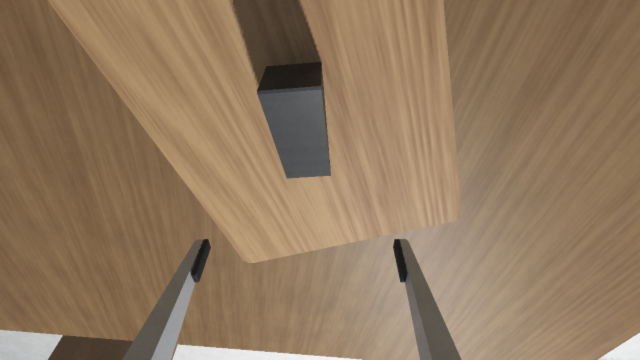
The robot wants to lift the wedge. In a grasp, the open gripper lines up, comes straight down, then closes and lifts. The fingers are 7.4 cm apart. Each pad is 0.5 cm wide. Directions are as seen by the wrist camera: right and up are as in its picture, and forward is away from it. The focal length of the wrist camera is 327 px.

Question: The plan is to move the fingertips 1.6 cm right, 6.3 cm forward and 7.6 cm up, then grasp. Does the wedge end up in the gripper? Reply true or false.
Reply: false

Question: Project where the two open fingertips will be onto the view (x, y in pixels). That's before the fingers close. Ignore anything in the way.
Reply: [272, 95] and [396, 93]

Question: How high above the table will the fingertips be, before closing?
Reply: 1.9 cm
